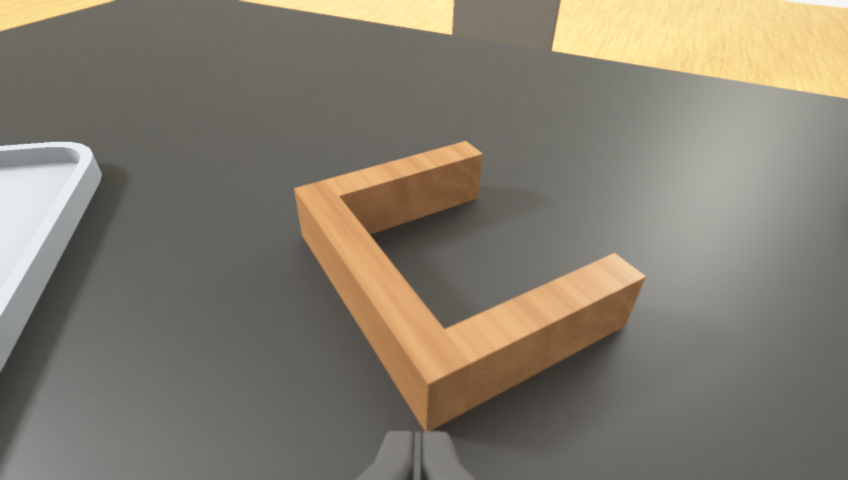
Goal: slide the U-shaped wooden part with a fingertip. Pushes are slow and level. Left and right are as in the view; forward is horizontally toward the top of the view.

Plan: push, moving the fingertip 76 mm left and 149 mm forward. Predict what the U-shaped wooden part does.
It slides along with almost no turn.
